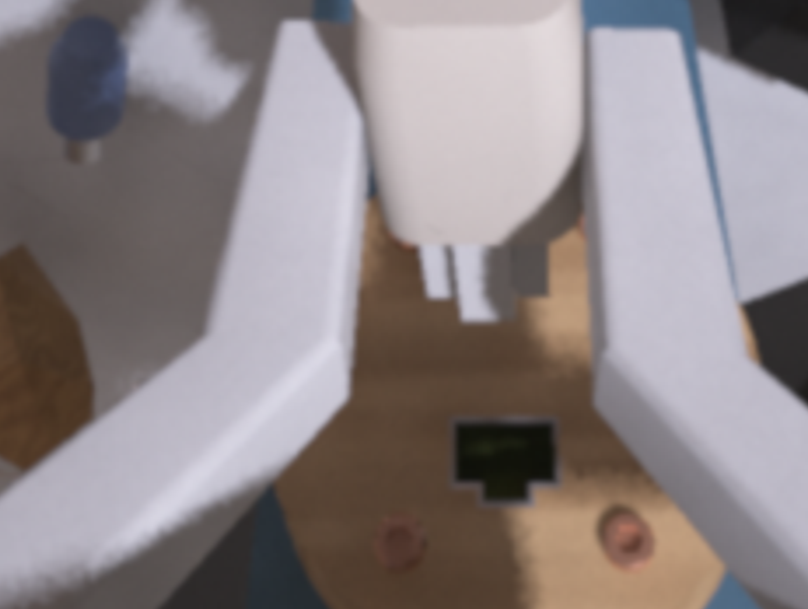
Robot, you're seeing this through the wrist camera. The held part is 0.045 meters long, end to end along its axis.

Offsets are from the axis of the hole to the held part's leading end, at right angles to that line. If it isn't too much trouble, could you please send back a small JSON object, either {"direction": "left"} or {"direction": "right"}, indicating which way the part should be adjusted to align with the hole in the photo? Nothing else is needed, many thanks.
{"direction": "right"}

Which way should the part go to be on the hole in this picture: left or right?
right

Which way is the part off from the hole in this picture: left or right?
left
